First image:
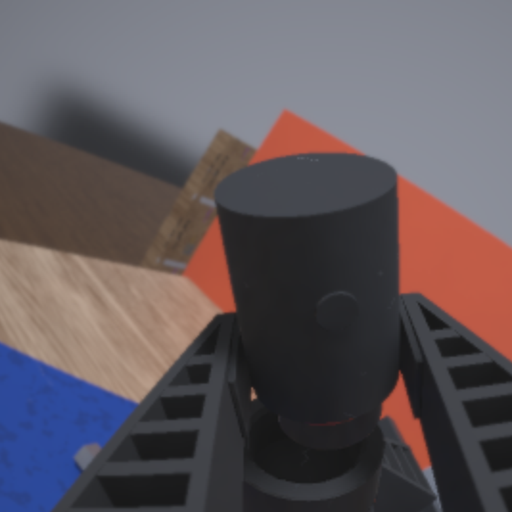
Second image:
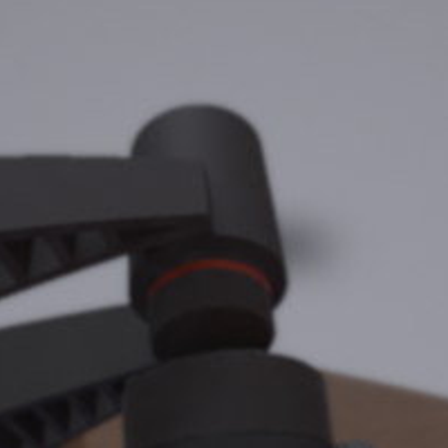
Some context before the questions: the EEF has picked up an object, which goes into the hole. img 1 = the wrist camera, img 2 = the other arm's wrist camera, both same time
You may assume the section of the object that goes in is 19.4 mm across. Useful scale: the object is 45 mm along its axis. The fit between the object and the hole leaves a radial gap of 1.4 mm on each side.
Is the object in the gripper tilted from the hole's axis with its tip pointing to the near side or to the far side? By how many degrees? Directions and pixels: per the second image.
Near side, 8 degrees
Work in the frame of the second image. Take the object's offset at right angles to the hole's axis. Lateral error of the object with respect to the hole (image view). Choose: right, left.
Left
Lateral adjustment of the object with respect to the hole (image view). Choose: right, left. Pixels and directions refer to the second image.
Right
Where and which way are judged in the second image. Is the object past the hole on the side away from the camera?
No
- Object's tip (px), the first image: (329, 413)
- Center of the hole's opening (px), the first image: (304, 437)
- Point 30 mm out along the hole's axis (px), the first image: (310, 301)
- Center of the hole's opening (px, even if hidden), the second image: (224, 393)
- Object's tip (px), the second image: (213, 344)
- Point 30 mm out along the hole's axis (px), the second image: (212, 234)
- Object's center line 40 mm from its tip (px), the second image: (197, 173)
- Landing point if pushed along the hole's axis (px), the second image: (216, 383)
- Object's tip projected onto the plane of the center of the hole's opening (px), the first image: (327, 437)
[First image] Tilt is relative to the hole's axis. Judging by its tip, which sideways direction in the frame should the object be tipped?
Left
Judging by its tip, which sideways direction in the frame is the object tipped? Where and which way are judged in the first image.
Right
